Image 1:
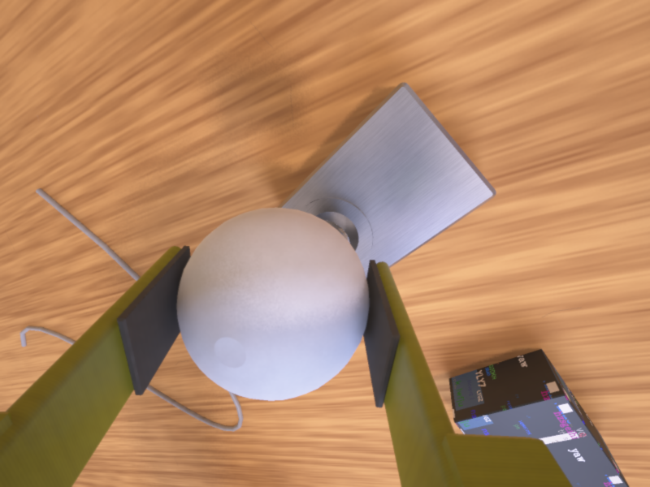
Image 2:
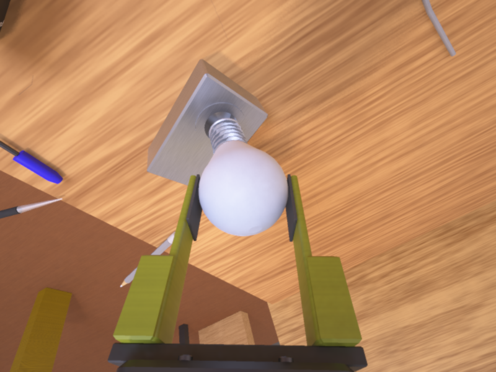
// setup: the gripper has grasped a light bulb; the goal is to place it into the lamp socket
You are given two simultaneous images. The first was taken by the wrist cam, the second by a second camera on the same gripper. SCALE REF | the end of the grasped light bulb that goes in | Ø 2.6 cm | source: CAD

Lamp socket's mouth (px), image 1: (332, 237)
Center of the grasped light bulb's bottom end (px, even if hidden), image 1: (324, 245)
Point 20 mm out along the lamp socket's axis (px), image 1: (321, 254)
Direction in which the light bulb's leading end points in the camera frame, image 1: [0.24, -0.27, 0.93]
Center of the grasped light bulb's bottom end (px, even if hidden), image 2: (225, 131)
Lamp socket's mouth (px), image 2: (221, 127)
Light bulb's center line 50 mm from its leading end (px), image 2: (240, 180)
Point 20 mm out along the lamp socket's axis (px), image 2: (226, 141)
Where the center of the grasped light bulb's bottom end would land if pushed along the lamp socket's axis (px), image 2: (223, 126)
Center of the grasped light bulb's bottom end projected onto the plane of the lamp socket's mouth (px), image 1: (328, 238)
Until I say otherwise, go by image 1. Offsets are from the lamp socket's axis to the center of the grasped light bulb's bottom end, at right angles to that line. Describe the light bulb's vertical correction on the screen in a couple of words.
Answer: Move it up
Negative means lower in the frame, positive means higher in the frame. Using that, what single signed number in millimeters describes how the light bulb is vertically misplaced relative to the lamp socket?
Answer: -1.0 mm
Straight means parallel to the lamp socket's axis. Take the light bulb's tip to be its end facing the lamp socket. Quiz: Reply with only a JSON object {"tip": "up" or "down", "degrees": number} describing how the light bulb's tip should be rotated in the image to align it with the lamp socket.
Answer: {"tip": "up", "degrees": 8.2}
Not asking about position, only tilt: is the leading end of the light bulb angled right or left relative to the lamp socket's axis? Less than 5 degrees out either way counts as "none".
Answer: none
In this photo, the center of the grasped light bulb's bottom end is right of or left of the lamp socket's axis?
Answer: Left
